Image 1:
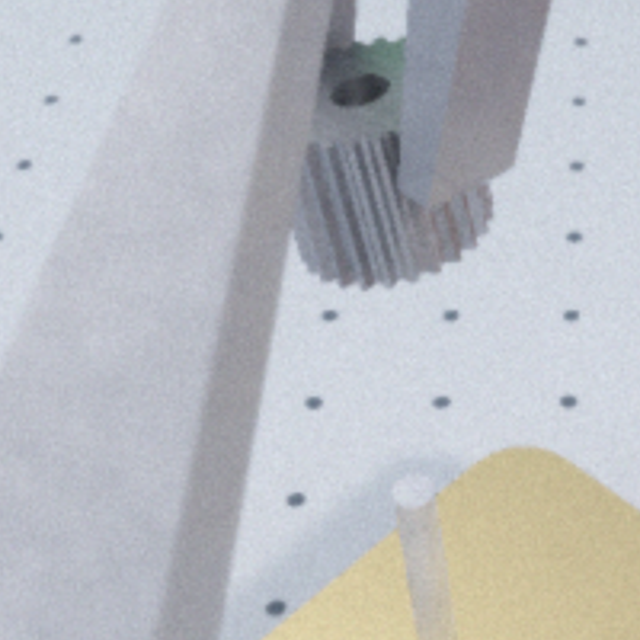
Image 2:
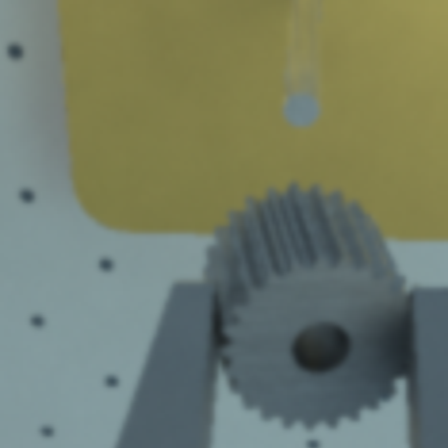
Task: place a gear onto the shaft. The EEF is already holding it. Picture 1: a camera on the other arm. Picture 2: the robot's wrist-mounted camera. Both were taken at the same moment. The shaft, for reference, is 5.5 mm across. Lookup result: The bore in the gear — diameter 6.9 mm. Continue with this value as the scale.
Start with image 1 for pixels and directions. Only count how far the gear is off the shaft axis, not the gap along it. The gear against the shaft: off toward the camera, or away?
away

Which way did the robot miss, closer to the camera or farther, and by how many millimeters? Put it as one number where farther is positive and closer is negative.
+2.2 mm

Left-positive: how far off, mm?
-3.1 mm

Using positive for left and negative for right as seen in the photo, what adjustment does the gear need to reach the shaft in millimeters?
+3.1 mm

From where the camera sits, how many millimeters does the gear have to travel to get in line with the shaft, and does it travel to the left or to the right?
3.1 mm, to the left

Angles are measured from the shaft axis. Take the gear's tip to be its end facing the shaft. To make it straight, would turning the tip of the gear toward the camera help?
No

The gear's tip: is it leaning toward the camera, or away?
toward

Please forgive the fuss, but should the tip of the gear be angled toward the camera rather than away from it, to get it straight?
No

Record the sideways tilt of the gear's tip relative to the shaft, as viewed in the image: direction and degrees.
Right, 5°
